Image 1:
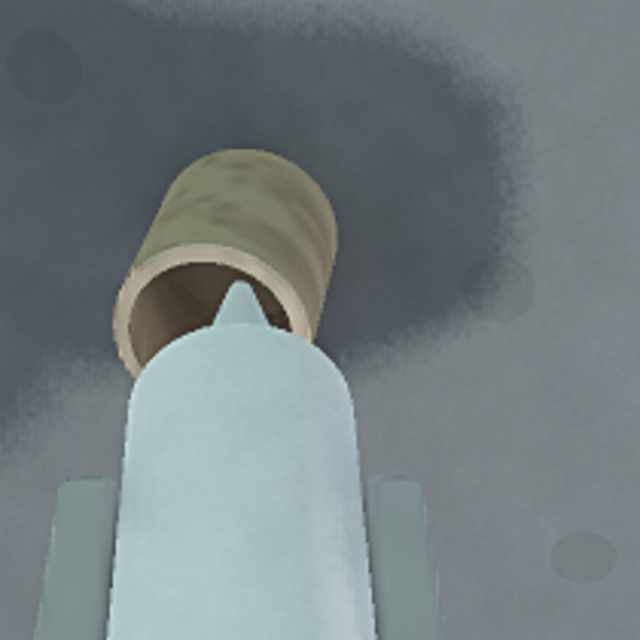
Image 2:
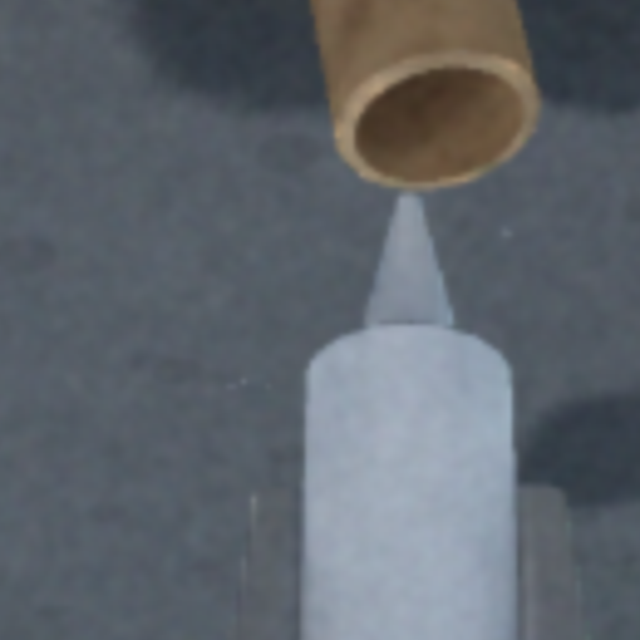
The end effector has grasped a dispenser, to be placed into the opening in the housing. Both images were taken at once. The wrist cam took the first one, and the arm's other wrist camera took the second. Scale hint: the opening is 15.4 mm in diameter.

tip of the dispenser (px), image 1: (240, 291)
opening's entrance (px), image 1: (210, 337)
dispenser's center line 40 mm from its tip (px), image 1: (241, 598)
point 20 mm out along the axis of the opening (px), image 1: (167, 459)
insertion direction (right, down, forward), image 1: [0.14, -0.60, 0.79]
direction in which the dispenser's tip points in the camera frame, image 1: [-0.02, -0.64, 0.77]
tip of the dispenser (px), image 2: (408, 200)
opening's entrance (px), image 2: (439, 127)
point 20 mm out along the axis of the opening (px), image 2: (481, 323)
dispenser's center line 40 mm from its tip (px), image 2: (409, 606)
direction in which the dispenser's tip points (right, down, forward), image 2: [-0.01, -0.92, 0.40]
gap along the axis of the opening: 3 mm
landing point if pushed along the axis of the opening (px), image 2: (403, 176)
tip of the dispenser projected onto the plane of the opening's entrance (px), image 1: (245, 277)
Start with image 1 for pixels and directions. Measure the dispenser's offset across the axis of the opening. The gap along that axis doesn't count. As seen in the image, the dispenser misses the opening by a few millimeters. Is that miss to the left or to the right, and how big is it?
To the right, 1 mm
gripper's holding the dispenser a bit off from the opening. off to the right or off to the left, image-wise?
to the right
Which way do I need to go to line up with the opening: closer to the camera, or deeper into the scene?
Deeper into the scene.
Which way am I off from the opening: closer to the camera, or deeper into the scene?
Closer to the camera.
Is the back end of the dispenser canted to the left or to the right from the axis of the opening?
right
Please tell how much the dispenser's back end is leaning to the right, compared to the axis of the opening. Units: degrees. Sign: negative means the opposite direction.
10
